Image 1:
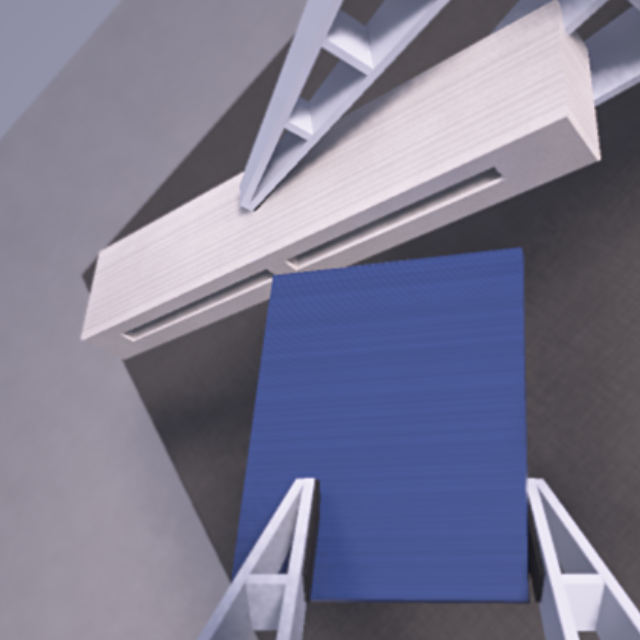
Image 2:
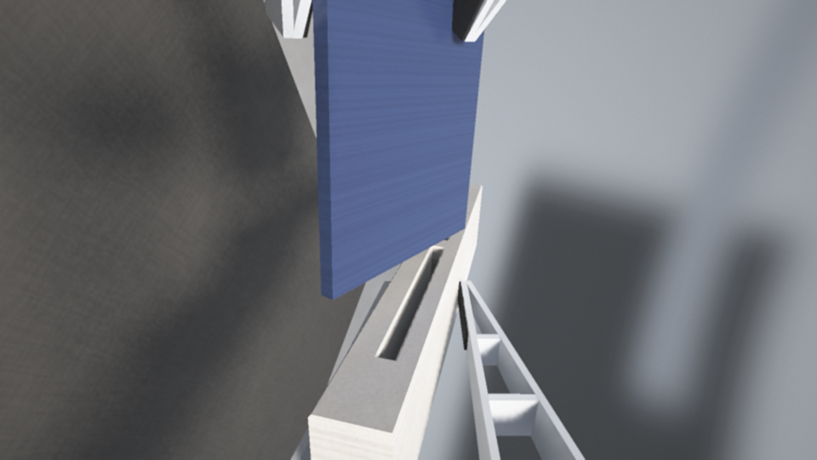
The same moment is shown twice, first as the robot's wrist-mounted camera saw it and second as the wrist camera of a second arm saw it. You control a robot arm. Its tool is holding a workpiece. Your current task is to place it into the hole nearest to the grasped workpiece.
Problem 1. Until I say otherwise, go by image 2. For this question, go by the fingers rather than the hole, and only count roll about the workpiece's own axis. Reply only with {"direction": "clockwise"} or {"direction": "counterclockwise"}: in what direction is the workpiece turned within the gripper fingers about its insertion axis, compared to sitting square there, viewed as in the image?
{"direction": "counterclockwise"}
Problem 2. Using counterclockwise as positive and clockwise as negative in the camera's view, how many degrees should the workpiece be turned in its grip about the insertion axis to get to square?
-15°
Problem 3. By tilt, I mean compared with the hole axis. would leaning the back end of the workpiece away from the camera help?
no
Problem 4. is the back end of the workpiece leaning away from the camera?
yes
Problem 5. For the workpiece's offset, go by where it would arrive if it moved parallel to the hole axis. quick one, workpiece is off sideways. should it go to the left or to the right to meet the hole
to the right
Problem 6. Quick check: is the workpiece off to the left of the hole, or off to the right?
It's off to the left.
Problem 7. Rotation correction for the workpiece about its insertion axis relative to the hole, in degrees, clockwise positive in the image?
-21
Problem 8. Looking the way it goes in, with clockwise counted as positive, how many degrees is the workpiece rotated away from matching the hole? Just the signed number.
+21
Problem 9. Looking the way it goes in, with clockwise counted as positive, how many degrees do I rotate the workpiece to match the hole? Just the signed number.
-21
